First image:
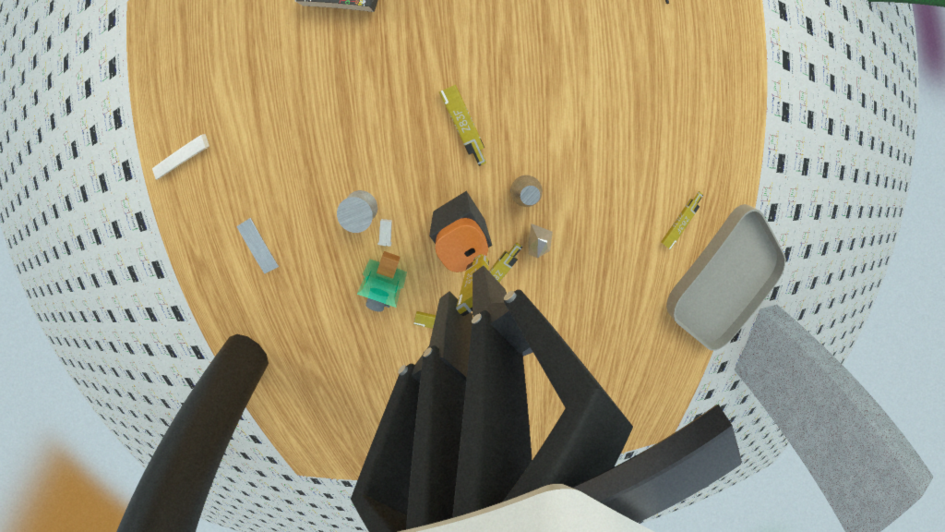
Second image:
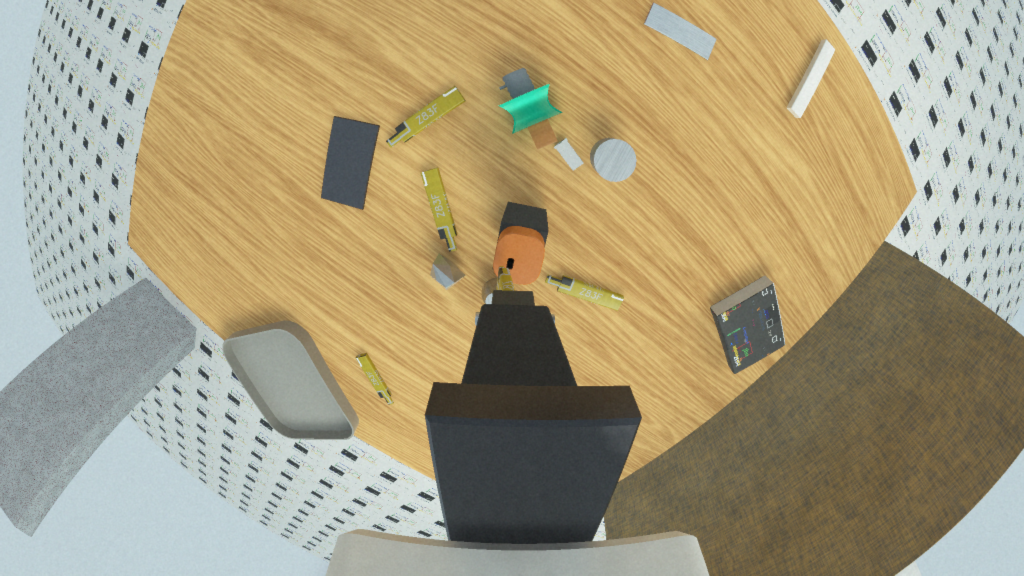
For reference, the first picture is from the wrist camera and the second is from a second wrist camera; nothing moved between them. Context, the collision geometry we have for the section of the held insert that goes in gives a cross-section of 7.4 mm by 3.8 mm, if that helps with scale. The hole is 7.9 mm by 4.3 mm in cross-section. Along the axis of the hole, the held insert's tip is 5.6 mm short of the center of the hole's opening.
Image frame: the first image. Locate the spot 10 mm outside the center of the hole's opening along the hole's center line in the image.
(470, 258)
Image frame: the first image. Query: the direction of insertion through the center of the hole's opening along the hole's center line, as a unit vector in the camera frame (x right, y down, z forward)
[-0.06, -0.45, 0.89]
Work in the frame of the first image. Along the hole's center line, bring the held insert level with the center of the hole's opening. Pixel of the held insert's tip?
(478, 254)
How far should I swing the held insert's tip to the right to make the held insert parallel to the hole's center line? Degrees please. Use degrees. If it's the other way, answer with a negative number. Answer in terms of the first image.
-6
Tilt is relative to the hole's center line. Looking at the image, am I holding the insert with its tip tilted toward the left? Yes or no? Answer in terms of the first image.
No
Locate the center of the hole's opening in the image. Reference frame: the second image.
(510, 263)
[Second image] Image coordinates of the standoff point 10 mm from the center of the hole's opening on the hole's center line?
(509, 269)
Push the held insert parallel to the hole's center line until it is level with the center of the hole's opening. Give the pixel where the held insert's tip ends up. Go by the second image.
(501, 267)
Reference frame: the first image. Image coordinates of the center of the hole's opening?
(469, 252)
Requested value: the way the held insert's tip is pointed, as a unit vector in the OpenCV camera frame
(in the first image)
[0.07, -0.34, 0.94]
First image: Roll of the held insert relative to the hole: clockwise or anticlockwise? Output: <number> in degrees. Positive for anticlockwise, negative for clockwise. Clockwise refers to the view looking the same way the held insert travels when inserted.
+4
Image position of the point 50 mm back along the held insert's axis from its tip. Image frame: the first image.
(473, 287)
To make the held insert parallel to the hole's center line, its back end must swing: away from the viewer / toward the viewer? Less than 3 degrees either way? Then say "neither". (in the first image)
away
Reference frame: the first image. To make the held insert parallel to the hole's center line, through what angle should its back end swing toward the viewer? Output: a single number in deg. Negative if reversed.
-8
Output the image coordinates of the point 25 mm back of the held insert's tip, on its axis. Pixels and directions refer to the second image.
(504, 288)
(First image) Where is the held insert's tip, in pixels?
(478, 258)
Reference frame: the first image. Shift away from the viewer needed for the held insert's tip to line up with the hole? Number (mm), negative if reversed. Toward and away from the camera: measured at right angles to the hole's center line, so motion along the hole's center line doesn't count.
-2.7
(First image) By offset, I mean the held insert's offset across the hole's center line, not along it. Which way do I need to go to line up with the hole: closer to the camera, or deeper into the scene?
Closer to the camera.
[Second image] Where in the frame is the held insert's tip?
(501, 271)
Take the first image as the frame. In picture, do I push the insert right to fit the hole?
No
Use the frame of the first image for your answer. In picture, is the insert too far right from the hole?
Yes
